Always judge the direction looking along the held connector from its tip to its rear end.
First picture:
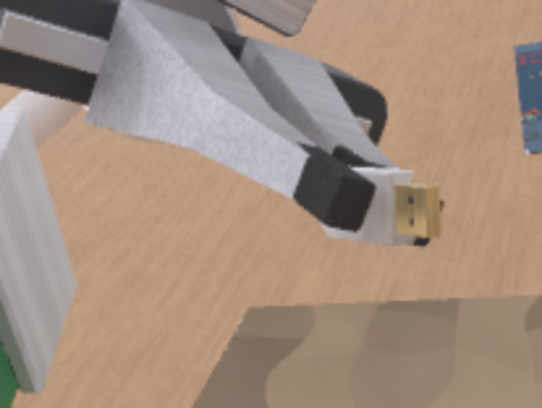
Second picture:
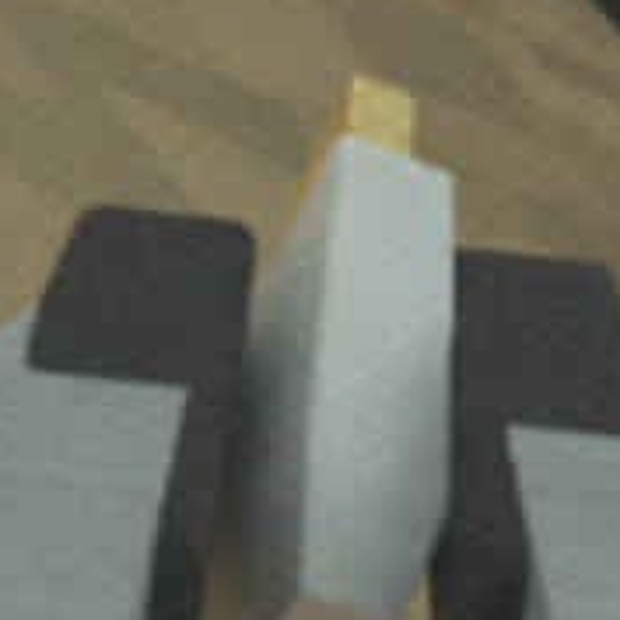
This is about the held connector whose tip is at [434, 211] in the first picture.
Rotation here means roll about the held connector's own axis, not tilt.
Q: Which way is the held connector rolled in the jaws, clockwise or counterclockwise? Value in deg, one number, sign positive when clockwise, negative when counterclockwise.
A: -16.9
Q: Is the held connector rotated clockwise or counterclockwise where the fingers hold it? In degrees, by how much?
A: 16.9° counterclockwise
